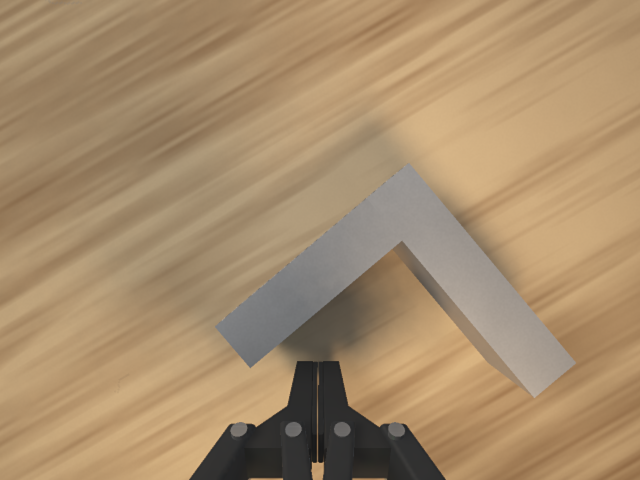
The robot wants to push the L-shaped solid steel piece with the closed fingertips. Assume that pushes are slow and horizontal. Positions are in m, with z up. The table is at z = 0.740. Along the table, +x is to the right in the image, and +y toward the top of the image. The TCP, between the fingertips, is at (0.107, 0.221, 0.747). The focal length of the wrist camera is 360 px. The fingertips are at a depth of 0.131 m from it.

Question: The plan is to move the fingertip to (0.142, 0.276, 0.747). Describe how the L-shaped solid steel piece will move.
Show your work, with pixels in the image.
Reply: The push goes from (318, 374) to (415, 222).
In the image, it goes mostly up.
The center of mass is at (391, 276). Projected to the push's height, it's at (386, 273).
The push's line passes through the center of mass.
Pushing up, through the center of mass, slides it with almost no turn.
Answer: It slides along with almost no turn.
